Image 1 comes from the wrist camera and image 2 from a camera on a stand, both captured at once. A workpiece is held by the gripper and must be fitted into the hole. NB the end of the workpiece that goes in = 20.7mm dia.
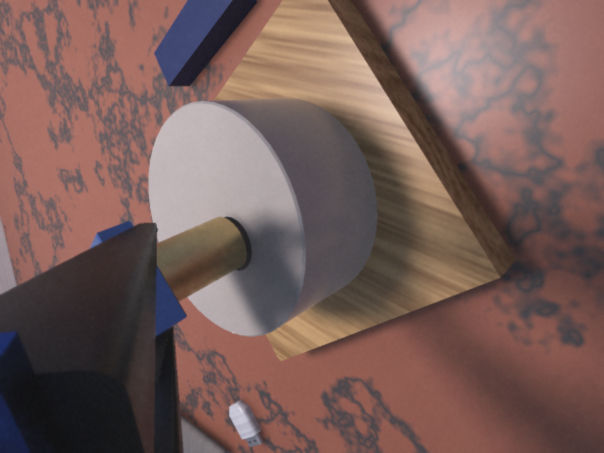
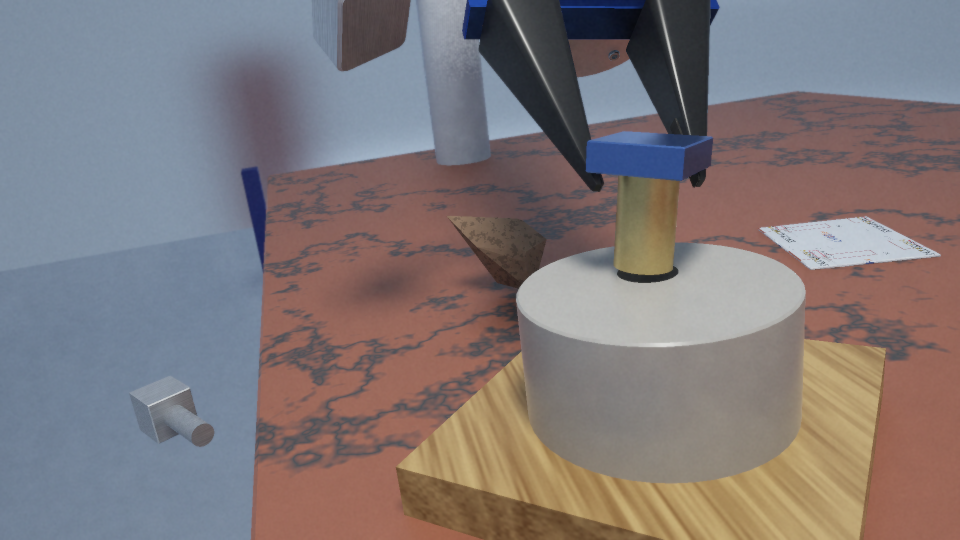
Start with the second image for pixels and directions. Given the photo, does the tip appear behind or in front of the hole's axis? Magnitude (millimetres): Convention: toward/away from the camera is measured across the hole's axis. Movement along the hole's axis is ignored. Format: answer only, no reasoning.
0.4 mm in front
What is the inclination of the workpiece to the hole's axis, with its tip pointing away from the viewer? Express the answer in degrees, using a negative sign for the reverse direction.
-3
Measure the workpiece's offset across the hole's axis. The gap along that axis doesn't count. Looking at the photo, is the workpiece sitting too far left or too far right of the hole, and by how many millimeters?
Too far left, 1.5 mm
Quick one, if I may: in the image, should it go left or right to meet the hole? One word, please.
right
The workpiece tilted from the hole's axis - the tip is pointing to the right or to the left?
Left
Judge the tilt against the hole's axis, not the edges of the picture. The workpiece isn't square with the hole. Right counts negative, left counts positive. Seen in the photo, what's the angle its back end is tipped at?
-6°
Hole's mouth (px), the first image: (232, 244)
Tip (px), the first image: (227, 242)
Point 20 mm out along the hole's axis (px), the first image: (187, 260)
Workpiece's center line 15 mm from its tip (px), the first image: (194, 259)
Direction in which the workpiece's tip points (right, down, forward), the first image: [0.65, -0.36, 0.67]
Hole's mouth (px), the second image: (647, 272)
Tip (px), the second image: (642, 266)
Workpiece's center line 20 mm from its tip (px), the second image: (646, 210)
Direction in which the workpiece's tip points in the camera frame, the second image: [0.00, 0.96, 0.29]
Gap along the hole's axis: 2.5 mm
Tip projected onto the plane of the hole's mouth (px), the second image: (643, 272)
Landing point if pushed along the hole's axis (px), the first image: (233, 240)
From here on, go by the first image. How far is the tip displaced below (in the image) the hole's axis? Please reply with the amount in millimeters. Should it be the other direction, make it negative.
-1.1
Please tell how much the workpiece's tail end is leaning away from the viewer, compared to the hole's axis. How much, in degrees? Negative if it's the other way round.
4
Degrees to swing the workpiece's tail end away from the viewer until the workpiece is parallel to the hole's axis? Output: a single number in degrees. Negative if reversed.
-4
